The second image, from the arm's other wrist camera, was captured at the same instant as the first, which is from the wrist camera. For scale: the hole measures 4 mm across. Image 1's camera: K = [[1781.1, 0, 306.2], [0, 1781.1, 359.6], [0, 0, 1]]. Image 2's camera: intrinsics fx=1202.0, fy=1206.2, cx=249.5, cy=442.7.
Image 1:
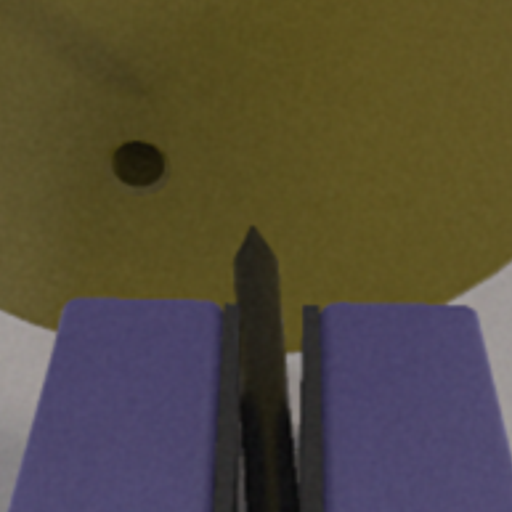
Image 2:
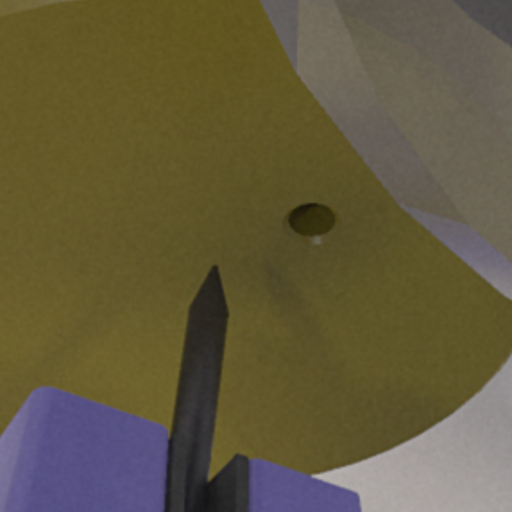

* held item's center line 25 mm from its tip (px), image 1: (268, 449)
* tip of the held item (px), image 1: (252, 228)
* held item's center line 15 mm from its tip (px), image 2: (193, 421)
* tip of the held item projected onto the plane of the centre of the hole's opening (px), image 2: (219, 188)
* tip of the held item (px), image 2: (215, 266)
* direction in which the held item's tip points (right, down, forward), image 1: [-0.06, -0.59, 0.81]
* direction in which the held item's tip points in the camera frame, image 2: [0.08, -0.82, 0.57]
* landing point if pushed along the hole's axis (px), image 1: (255, 164)
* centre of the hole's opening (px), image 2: (312, 224)
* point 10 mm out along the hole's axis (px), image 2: (312, 314)

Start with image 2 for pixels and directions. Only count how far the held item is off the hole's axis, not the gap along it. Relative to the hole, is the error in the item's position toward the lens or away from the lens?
Toward the lens

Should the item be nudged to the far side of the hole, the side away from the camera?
Yes
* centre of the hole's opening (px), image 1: (137, 167)

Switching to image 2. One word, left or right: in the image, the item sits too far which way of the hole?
left

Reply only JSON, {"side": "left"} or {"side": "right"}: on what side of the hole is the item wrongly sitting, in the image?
{"side": "left"}

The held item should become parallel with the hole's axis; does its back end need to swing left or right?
right

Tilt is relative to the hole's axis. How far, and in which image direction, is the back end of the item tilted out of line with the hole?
3° to the left

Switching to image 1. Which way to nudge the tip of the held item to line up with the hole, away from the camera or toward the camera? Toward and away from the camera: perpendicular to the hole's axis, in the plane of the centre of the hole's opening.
away

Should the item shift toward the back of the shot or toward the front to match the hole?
Toward the back

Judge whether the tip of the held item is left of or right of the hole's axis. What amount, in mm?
right, 8.7 mm
